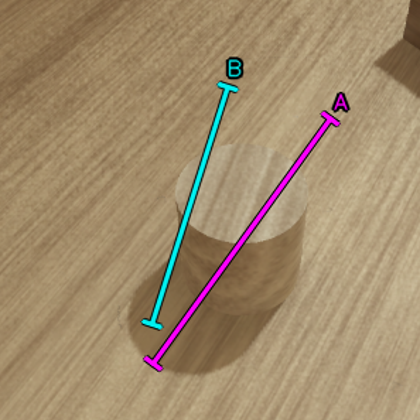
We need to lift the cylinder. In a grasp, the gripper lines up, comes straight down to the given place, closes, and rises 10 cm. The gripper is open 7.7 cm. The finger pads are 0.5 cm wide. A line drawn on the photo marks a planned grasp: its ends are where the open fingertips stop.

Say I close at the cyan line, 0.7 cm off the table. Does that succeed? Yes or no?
No
